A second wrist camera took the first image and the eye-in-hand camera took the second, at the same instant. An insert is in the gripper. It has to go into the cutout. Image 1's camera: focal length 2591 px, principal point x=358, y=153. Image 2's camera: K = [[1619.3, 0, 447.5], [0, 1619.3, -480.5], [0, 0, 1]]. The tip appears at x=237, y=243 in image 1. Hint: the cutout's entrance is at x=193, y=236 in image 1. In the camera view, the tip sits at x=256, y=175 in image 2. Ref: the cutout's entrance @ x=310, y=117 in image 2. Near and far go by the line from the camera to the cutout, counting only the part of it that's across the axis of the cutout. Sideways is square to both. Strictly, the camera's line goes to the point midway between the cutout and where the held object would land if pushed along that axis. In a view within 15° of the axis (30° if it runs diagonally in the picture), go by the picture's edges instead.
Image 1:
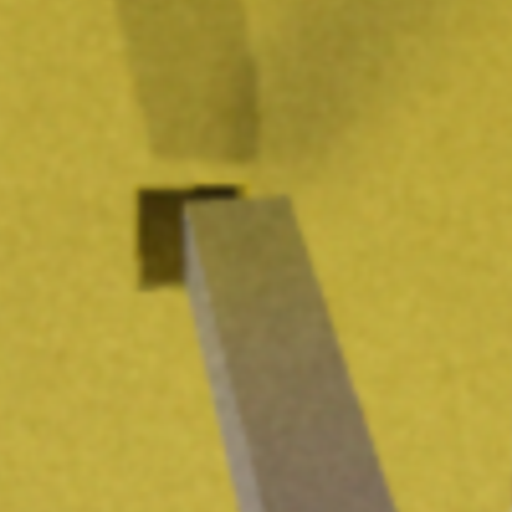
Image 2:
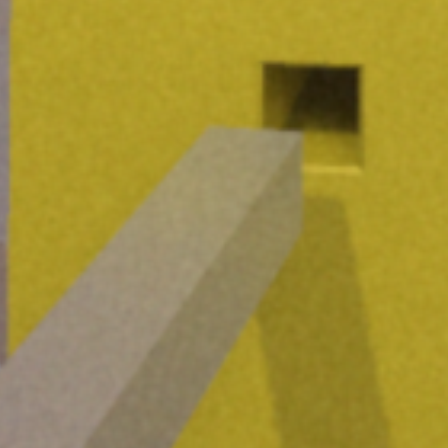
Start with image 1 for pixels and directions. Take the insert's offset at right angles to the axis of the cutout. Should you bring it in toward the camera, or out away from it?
Out away from it
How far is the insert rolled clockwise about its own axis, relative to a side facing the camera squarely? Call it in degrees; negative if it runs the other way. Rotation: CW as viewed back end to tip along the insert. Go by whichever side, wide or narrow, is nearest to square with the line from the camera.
13
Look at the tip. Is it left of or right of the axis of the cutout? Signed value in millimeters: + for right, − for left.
3.9
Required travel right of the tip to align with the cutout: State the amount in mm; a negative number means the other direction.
-3.9
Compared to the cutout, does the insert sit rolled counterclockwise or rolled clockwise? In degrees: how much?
0°
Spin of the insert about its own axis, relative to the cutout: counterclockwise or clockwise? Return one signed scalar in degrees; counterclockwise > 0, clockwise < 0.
0
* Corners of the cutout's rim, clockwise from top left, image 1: x=137, y=189, x=246, y=186, x=247, y=282, x=140, y=286
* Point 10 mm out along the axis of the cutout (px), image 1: x=196, y=286
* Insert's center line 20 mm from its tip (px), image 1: x=268, y=350
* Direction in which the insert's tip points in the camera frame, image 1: [-0.17, -0.41, 0.90]
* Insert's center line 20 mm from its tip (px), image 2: x=188, y=271
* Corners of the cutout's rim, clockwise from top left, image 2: x=261, y=65, x=359, y=69, x=359, y=169, x=260, y=164
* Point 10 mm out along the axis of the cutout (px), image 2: x=291, y=155
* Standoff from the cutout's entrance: 7.7 mm
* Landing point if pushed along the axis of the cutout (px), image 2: x=272, y=145
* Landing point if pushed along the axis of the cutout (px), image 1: x=233, y=206
